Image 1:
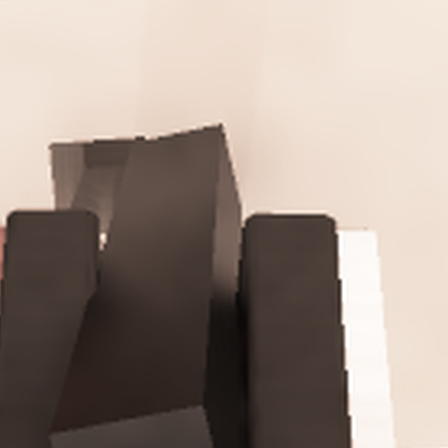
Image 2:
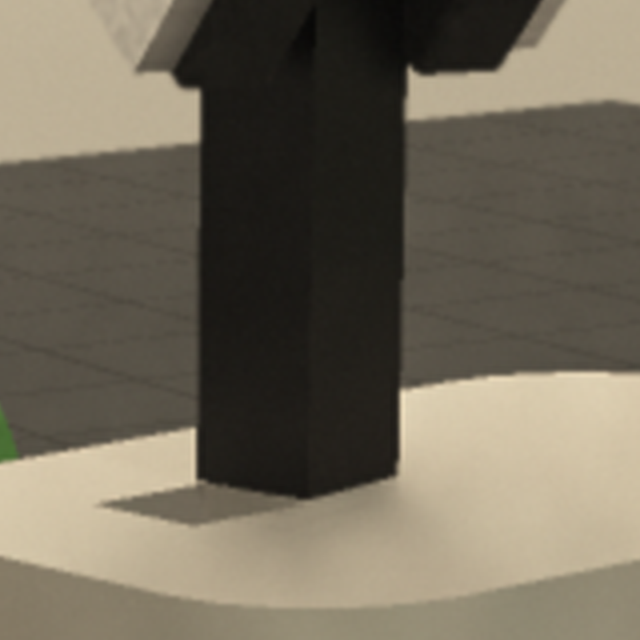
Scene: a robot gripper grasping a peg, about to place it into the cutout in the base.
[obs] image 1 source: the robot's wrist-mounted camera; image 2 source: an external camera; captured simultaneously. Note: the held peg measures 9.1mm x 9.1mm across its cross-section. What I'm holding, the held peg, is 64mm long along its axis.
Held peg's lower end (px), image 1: (187, 176)
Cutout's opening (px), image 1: (101, 187)
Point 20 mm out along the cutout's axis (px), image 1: (81, 248)
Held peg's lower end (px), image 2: (297, 478)
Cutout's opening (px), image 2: (199, 504)
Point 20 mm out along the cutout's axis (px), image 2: (200, 194)
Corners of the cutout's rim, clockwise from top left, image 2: (91, 504), (206, 482), (309, 503), (193, 526)
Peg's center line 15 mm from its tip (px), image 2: (300, 251)
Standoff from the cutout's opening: 0 mm
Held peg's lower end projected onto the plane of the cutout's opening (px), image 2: (297, 483)
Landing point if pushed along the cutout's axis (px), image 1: (188, 175)

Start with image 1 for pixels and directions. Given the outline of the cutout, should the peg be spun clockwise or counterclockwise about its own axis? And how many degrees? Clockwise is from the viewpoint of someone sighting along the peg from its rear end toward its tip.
8° clockwise

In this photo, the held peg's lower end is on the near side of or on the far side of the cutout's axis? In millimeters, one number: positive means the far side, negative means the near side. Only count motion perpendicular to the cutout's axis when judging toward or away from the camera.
-3

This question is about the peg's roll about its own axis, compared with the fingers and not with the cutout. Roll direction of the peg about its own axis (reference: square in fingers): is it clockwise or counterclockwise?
Counterclockwise

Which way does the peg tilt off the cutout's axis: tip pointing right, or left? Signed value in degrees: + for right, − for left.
0

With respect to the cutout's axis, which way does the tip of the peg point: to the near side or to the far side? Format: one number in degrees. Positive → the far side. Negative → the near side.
-1
